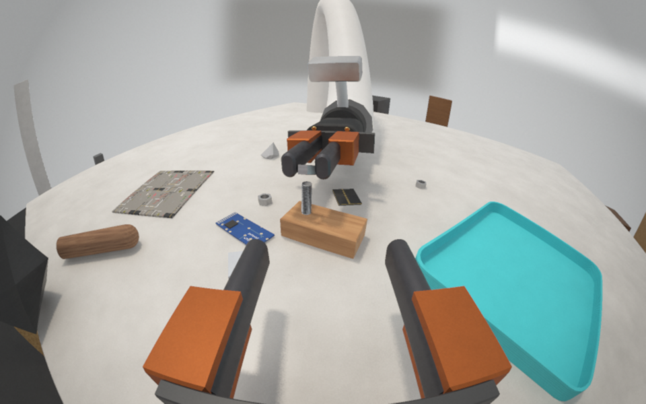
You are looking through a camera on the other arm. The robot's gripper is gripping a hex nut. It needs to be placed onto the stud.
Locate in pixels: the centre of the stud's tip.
[306, 183]
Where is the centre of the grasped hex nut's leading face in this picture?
[306, 174]
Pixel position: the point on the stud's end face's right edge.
[312, 183]
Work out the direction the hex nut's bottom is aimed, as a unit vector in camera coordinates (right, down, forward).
[-0.05, 0.98, 0.18]
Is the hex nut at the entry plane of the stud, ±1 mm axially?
no
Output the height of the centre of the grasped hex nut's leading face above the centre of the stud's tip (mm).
8 mm
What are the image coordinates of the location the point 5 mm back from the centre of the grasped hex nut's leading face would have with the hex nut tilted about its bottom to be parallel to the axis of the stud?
[306, 168]
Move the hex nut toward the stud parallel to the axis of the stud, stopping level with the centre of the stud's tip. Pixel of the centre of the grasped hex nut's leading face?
[306, 183]
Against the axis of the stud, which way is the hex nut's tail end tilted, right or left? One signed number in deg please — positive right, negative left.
+1.4
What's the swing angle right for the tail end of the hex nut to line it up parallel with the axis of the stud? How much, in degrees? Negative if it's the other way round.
-1.4
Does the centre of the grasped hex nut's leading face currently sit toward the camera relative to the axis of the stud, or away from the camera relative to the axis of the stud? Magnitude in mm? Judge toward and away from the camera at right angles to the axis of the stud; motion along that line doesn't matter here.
toward, 1 mm
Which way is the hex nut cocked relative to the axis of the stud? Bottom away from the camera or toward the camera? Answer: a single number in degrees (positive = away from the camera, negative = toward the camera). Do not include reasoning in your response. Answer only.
-20.4
